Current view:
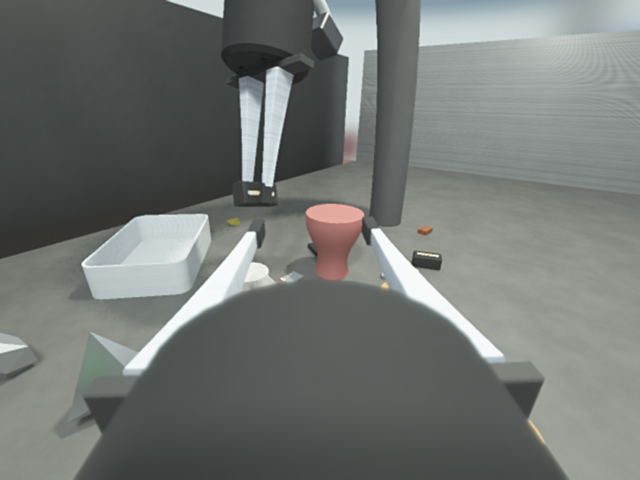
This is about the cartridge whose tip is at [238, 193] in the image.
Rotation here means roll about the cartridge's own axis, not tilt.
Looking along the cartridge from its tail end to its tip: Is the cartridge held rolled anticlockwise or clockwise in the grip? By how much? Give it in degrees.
clockwise, 13°
